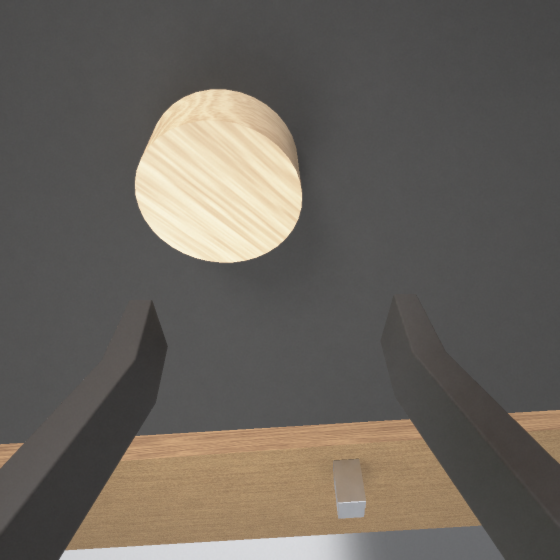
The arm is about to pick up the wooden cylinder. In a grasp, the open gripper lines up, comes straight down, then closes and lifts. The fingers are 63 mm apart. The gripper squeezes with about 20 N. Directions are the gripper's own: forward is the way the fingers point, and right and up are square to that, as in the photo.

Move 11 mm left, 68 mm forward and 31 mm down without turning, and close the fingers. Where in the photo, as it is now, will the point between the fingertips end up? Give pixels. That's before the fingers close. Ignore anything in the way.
(248, 249)

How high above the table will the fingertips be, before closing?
10 mm

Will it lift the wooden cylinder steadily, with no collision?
No.
